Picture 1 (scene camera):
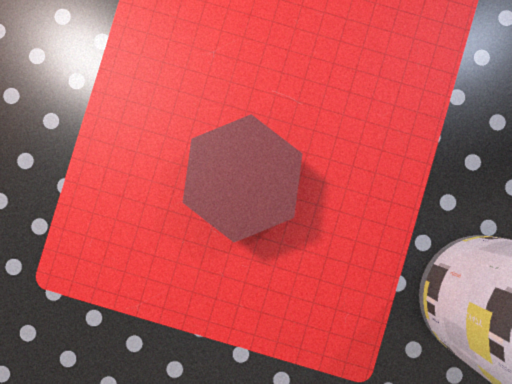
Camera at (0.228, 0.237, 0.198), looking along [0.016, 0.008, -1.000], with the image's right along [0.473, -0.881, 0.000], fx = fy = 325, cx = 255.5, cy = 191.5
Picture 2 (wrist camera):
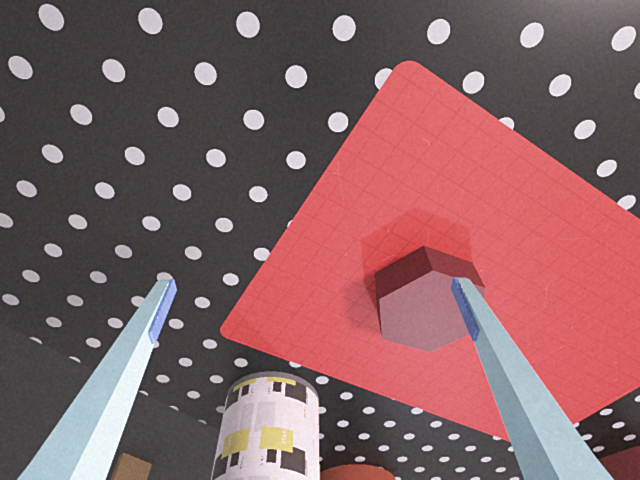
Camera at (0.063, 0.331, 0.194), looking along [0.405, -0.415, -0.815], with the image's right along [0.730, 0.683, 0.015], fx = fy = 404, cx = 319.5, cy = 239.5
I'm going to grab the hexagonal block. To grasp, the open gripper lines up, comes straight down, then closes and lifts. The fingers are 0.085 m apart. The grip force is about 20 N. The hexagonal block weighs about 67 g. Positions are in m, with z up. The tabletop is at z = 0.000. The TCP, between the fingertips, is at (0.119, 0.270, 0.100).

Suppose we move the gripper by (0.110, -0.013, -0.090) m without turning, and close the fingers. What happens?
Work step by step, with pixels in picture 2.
Open fingertips: (361, 289) and (500, 288)
Their height above the table: 0.010 m
Way in: clear.
The fingers overlap it by 0.013 m from their tips.
Width at the pads: 0.061 m
Once gripped, the pads press on it about 5° from head-on.
Weight: about 67 g
Center of mass: (426, 301), 0.009 m horizontally from the middle of where it's gripped
The pads can hold that.
Answer: It's held firmly, and lifts cleanly.

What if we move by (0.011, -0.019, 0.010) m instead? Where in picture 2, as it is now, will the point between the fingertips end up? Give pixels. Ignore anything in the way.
(300, 355)

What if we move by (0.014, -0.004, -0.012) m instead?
(334, 287)
